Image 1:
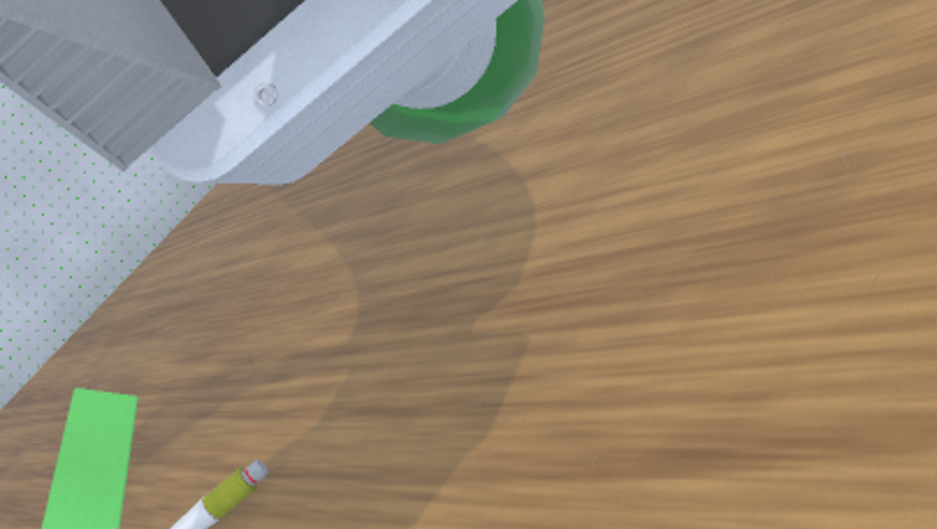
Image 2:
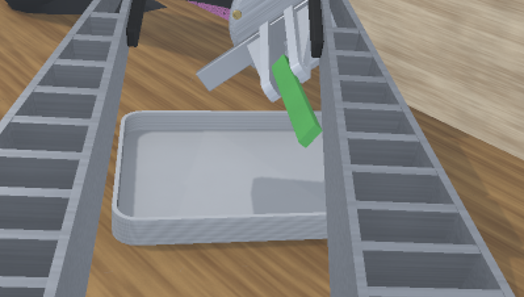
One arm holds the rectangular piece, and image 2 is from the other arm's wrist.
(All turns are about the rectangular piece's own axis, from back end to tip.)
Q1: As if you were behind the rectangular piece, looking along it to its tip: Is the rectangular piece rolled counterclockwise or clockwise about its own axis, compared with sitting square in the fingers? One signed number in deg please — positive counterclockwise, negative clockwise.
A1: -12

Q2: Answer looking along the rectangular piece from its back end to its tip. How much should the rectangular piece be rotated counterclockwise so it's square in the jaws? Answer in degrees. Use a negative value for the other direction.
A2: 12

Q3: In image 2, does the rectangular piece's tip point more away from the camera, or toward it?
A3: Toward

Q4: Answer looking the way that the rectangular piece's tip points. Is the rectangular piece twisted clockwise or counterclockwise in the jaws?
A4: Clockwise

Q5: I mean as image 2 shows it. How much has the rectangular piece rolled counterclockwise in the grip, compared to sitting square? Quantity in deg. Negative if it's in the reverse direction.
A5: 12
